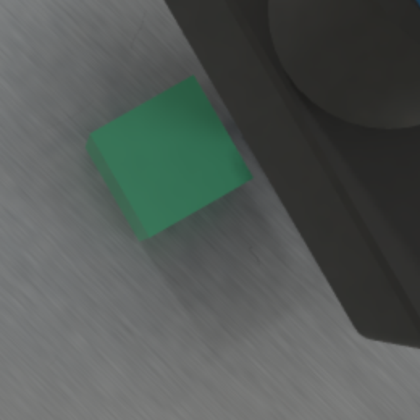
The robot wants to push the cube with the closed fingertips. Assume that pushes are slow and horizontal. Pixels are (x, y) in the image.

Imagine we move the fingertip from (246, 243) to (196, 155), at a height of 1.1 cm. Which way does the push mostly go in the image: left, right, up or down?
up

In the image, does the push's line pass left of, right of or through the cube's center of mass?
Right of it

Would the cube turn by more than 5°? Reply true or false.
true
